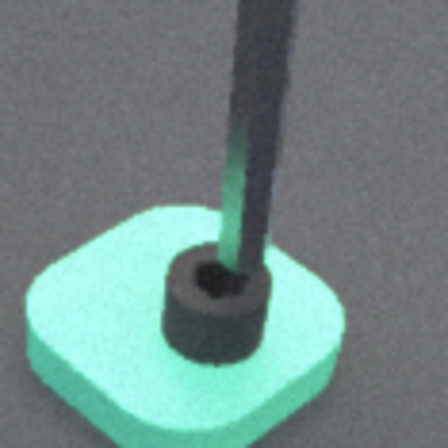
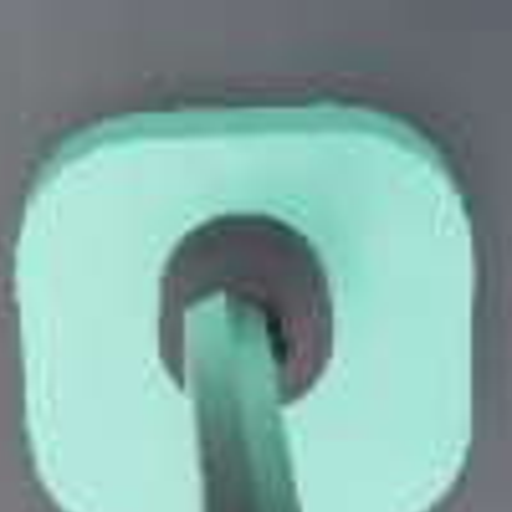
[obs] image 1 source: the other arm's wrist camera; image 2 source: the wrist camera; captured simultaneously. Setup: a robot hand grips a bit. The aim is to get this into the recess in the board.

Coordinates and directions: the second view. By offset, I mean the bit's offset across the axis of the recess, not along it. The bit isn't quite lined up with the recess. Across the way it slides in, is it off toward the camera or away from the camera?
toward
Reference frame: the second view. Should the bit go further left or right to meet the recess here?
right
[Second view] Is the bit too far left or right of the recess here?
left
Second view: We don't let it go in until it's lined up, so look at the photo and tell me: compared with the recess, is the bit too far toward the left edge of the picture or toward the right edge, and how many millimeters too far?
Toward the left edge, 2 mm
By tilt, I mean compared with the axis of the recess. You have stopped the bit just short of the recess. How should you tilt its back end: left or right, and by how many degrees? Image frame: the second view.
Left, 3°
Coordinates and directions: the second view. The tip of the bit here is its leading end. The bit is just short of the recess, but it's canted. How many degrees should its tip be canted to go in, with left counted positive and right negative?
-3°
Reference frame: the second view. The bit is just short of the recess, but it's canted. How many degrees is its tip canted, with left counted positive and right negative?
+3°
